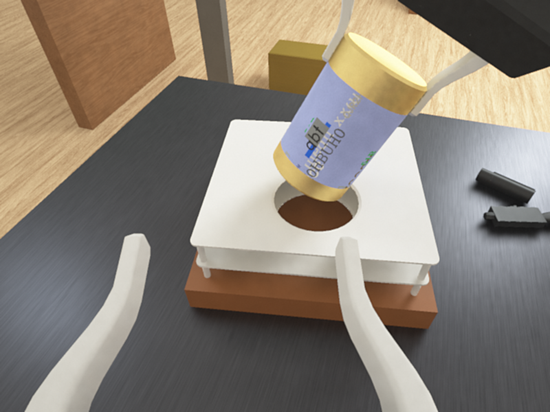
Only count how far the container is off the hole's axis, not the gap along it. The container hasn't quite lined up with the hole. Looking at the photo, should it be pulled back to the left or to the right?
It should be pulled back to the right.

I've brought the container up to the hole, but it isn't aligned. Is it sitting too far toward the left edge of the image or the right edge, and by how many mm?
The left edge, 7.8 mm

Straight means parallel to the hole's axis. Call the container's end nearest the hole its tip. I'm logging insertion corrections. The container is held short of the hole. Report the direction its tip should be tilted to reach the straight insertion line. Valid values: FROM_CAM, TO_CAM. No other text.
FROM_CAM

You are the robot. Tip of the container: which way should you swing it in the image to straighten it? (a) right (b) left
a

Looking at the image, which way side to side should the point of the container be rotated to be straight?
Right

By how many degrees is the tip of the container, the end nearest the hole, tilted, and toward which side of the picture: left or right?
27.6° to the left

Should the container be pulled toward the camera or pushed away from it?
pulled
